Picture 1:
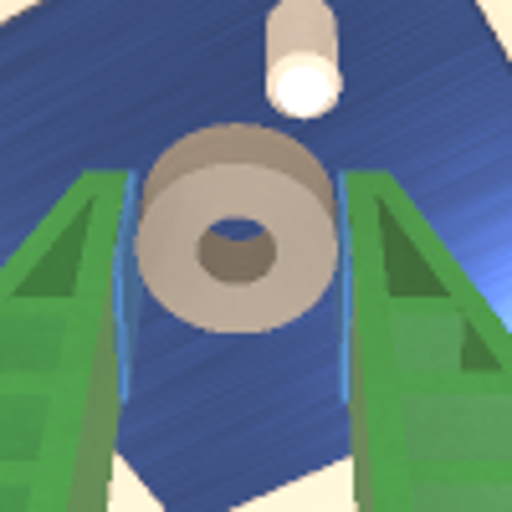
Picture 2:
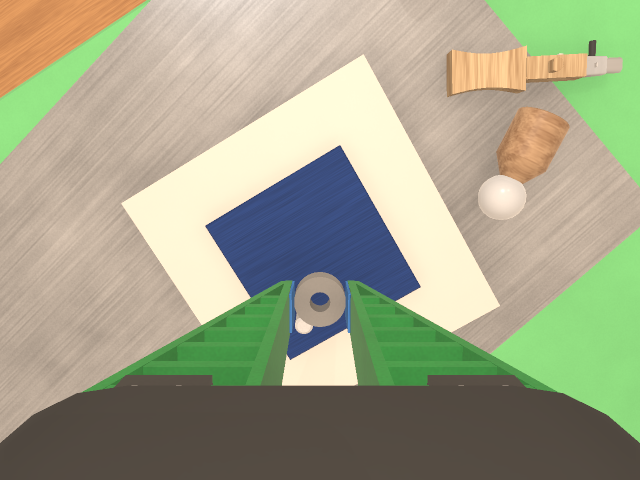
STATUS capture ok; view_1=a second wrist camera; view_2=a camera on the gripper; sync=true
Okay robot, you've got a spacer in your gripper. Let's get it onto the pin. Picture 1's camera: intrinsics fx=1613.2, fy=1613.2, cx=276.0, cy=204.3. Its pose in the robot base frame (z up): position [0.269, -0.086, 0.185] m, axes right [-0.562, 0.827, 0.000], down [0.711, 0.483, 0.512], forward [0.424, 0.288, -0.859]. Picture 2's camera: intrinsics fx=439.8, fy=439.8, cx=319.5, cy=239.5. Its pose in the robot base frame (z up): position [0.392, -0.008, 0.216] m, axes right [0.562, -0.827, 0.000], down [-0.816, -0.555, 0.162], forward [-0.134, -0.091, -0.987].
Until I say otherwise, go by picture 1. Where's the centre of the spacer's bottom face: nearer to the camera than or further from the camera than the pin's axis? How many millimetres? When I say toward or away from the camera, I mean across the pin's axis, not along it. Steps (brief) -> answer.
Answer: Picture 1: leading end at (238, 207), pin at (303, 90)
Picture 2: leading end at (320, 295), pin at (303, 326)
Let g be the gap along the axis, d the offset away from picture 1's camera, and s the offset to the right in picture 1
s ≈ -6.9 mm
In picture 1 it looks 12.6 mm out along the axis: 0.45 g + 0.89 d + 0.04 s = 12.6
In picture 2 it looks -13.4 mm out along the axis: 0.35 g - 0.93 d + 0.09 s = -13.4
Solving: g = 0.8 mm, d = 14.1 mm
Final answer: Further, 14.1 mm
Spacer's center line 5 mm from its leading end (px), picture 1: (237, 231)
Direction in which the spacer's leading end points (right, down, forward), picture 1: [0.00, -0.51, 0.86]
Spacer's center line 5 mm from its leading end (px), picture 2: (320, 299)
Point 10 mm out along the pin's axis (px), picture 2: (303, 334)
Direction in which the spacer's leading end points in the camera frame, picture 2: [0.00, -0.16, 0.99]
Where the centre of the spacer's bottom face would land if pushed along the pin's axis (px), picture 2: (320, 295)
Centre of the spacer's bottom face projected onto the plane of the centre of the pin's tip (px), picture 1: (238, 204)
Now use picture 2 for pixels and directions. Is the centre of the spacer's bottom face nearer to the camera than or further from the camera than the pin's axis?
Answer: Nearer
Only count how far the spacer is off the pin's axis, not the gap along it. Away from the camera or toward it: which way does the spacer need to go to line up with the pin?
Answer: away
